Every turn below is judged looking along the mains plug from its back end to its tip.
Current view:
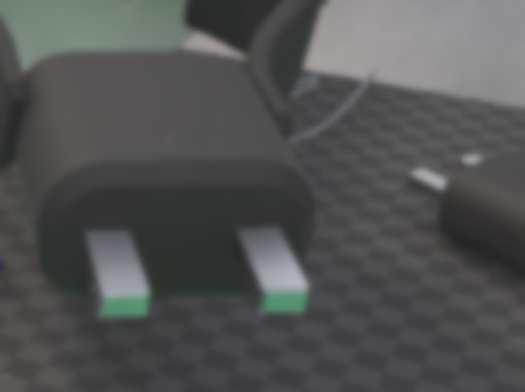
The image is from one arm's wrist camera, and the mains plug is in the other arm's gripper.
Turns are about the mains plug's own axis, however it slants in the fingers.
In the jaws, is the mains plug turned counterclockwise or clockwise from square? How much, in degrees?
8 degrees clockwise
